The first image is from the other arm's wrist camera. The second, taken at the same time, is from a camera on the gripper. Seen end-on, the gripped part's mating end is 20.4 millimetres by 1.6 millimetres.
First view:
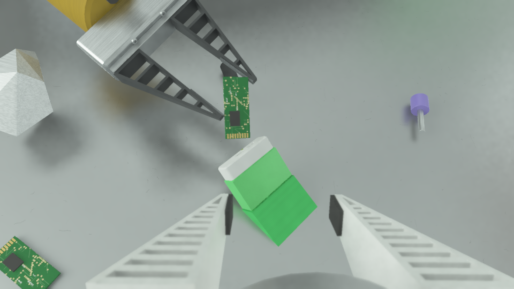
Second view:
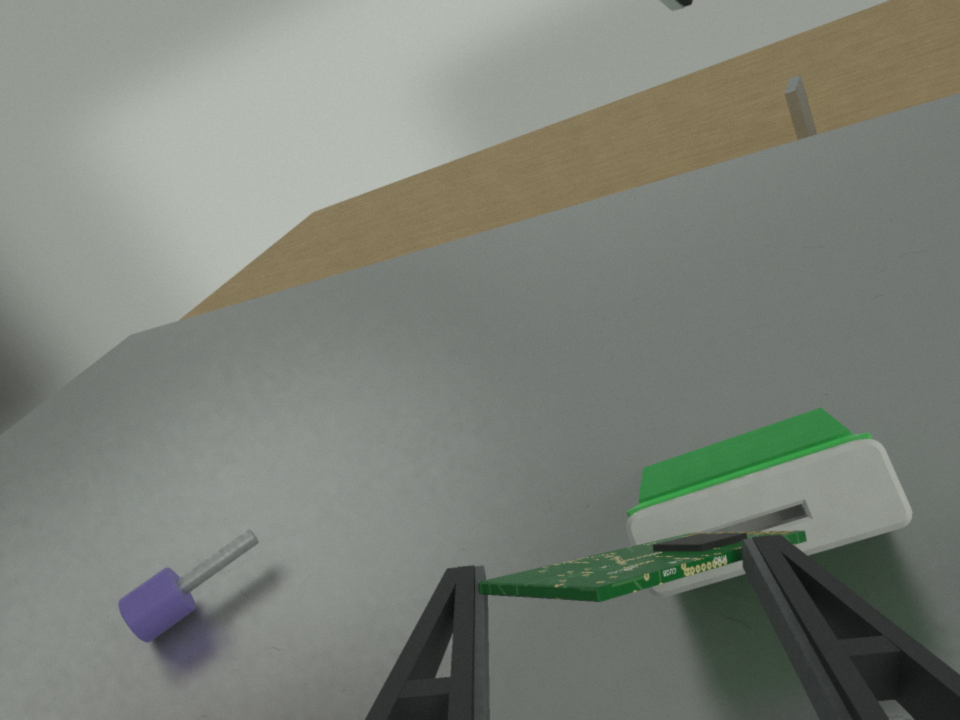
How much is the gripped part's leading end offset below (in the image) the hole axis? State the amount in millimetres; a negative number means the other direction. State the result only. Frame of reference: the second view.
0.2
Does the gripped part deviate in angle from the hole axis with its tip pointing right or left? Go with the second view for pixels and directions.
right
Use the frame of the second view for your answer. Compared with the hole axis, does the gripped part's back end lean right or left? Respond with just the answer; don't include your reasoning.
left
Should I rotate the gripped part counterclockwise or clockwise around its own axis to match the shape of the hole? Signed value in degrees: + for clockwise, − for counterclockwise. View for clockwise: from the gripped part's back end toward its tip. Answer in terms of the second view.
-13
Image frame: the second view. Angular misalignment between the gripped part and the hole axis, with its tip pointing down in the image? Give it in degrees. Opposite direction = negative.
-4
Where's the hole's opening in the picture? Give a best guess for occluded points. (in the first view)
(244, 149)
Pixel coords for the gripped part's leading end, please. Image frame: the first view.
(237, 138)
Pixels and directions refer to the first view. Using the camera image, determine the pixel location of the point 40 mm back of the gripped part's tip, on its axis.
(235, 88)
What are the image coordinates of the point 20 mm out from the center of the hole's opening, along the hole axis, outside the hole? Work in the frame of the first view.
(231, 128)
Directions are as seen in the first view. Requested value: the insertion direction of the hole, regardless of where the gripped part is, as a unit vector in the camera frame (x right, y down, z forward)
[0.52, 0.83, 0.21]
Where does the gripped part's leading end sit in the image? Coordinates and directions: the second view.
(745, 536)
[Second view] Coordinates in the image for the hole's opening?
(744, 529)
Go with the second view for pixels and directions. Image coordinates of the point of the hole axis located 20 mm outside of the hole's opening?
(745, 541)
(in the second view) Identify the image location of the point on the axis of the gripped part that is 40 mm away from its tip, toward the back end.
(580, 579)
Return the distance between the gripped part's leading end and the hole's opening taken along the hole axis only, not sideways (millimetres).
10.4 mm
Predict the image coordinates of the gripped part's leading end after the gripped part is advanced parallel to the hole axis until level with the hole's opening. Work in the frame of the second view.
(744, 530)
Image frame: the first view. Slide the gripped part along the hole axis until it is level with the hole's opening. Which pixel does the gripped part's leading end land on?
(244, 149)
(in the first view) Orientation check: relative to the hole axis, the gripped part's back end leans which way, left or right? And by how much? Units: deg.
right, 30°
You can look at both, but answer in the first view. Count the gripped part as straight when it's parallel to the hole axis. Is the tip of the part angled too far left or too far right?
Too far left
